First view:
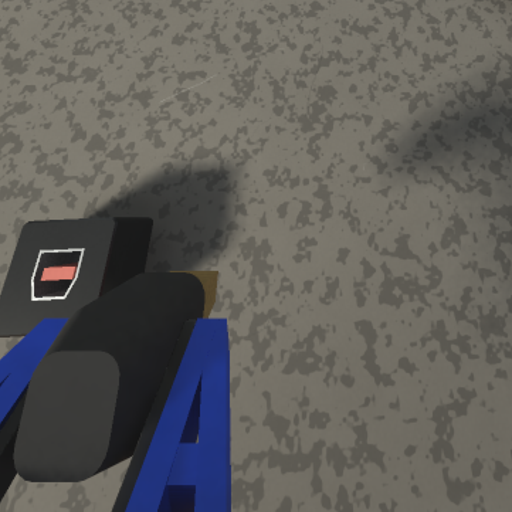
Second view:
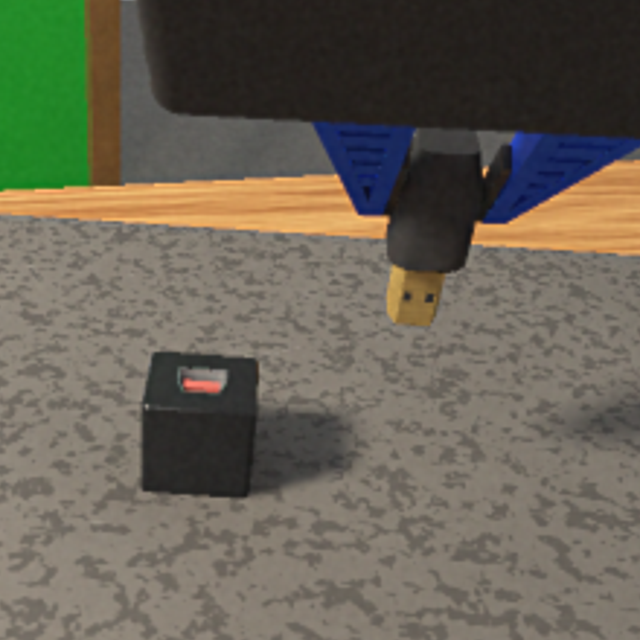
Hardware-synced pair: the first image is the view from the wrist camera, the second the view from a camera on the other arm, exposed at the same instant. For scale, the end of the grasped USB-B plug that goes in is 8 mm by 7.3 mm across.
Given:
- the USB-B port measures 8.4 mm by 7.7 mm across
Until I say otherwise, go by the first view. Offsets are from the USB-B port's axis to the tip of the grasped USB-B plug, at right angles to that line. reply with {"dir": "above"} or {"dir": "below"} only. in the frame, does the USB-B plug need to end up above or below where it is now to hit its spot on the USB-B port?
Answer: {"dir": "above"}

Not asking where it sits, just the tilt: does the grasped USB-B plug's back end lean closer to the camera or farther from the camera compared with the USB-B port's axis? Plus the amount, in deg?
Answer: farther, 3°

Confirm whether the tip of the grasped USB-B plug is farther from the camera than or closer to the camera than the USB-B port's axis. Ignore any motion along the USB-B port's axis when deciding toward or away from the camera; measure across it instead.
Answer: closer

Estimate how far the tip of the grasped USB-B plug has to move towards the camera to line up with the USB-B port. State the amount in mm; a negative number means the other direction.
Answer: -32.9

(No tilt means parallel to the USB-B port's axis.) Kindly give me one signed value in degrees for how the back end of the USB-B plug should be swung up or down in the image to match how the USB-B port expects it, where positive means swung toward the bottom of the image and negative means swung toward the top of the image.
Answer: -8°

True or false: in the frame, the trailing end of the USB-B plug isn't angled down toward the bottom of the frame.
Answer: False

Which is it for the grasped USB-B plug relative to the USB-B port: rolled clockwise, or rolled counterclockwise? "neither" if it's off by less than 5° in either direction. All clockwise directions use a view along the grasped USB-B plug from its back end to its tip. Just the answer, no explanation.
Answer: neither
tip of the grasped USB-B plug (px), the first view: [192, 296]
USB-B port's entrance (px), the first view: [55, 273]
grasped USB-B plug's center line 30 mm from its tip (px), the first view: [71, 410]
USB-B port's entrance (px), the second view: [202, 380]
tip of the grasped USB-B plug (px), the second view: [410, 313]
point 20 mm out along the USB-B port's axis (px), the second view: [208, 280]
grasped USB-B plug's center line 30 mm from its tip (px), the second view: [447, 142]
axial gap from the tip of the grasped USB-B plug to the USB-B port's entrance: 17.7 mm
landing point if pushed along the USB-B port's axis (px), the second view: [392, 401]
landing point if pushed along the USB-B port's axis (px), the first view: [220, 280]
